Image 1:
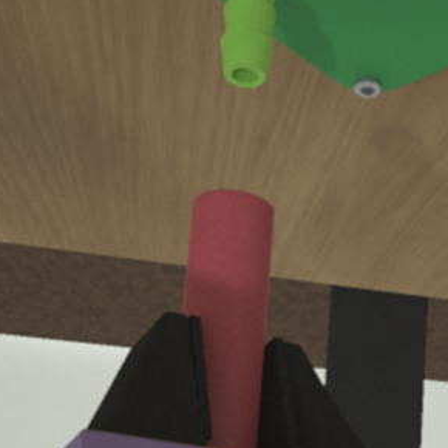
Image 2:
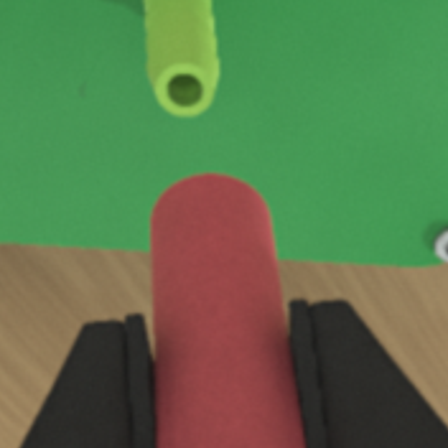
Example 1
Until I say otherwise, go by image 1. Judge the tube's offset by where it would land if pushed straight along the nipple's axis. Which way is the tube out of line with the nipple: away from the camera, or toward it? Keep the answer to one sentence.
It is out of line toward the camera.
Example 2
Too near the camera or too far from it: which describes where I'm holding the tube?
Too near the camera.
